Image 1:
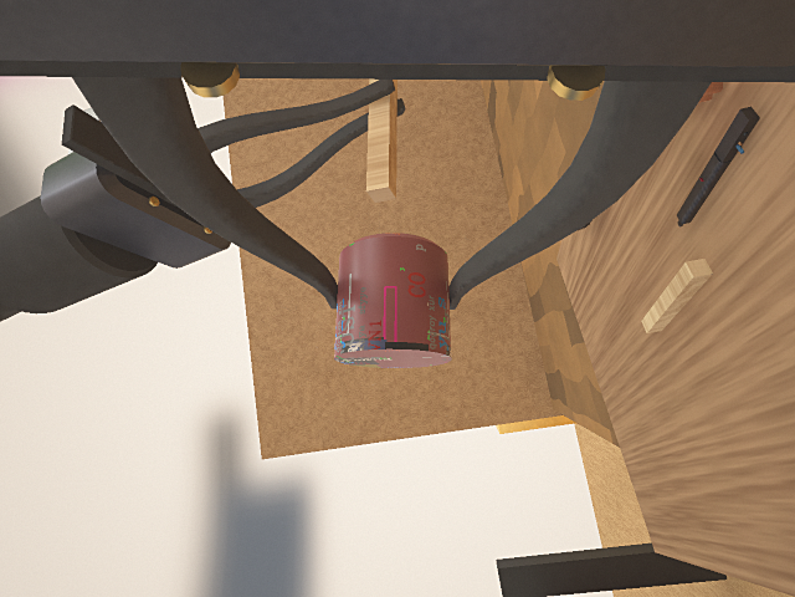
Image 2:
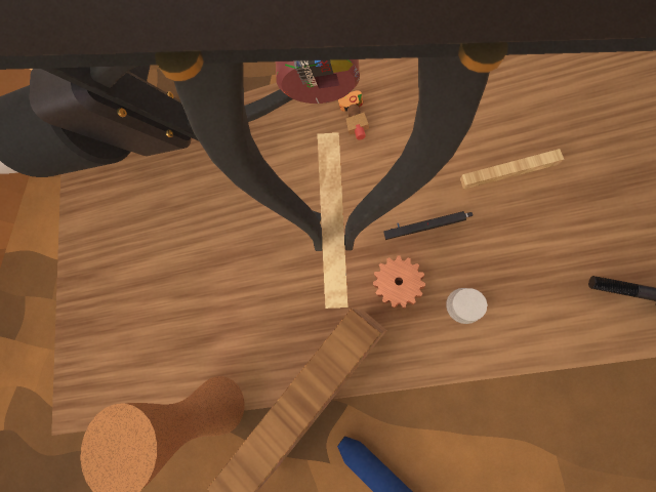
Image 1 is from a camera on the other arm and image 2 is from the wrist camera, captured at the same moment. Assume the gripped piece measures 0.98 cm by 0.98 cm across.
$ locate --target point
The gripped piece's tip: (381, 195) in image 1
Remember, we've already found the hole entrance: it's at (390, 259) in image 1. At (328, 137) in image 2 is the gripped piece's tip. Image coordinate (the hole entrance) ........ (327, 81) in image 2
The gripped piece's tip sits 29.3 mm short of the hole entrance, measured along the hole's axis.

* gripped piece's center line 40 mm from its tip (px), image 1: (383, 115)
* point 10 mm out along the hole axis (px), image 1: (390, 236)
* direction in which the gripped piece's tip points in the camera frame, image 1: [-0.01, 0.95, -0.30]
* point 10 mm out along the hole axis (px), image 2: (328, 101)
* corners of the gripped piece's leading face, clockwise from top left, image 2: (317, 134), (338, 132), (339, 140), (319, 142)
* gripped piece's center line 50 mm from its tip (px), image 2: (333, 244)
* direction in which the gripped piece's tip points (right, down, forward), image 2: [-0.05, -1.00, 0.07]
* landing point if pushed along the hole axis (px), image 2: (325, 76)
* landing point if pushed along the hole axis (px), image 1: (380, 260)
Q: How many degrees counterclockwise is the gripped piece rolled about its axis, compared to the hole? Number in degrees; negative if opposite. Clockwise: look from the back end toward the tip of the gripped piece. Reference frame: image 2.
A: -7
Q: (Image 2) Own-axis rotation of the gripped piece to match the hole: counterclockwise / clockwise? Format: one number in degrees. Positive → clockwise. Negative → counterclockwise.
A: -7
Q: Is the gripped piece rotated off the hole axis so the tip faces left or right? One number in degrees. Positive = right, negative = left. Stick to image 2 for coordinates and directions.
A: 0
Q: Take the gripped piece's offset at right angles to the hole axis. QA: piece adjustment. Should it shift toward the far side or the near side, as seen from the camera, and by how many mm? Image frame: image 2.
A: Far side, 3.9 mm
